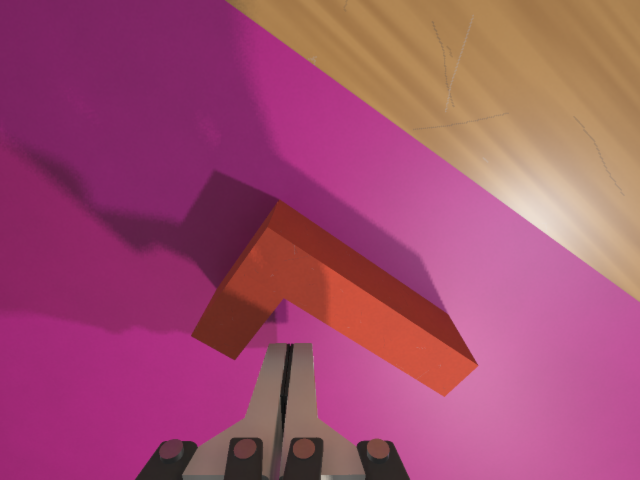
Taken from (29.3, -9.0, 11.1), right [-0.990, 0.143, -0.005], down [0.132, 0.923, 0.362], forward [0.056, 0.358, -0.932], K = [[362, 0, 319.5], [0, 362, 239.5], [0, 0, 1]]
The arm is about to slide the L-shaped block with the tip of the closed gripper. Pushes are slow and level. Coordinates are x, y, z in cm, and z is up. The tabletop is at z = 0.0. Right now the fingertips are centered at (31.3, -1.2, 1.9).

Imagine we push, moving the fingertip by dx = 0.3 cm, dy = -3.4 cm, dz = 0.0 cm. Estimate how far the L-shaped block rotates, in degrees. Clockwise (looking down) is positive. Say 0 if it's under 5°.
33
